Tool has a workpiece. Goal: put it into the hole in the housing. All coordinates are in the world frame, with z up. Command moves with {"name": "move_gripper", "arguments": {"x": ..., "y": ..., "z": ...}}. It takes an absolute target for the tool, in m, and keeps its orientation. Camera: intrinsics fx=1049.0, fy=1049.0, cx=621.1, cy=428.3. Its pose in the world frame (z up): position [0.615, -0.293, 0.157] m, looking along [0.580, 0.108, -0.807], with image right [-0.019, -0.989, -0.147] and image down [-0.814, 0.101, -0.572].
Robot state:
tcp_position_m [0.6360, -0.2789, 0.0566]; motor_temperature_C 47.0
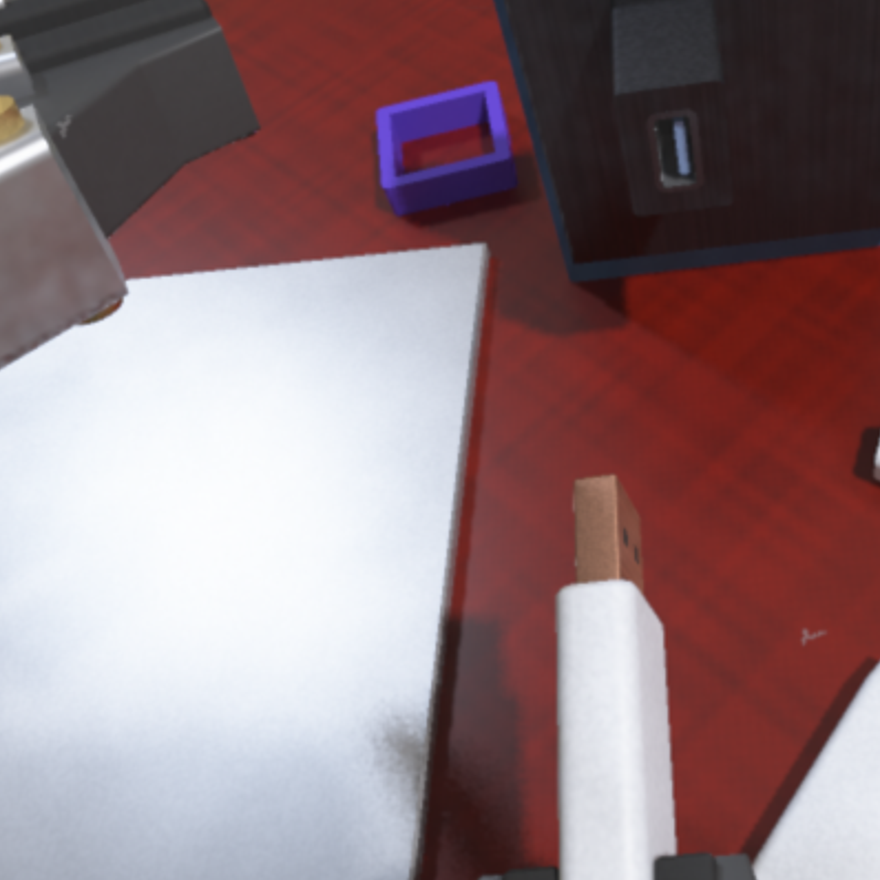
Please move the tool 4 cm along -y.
{"name": "move_gripper", "arguments": {"x": 0.6360, "y": -0.3189, "z": 0.0566}}
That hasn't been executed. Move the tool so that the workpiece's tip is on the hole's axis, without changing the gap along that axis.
{"name": "move_gripper", "arguments": {"x": 0.6360, "y": -0.2885, "z": 0.0487}}
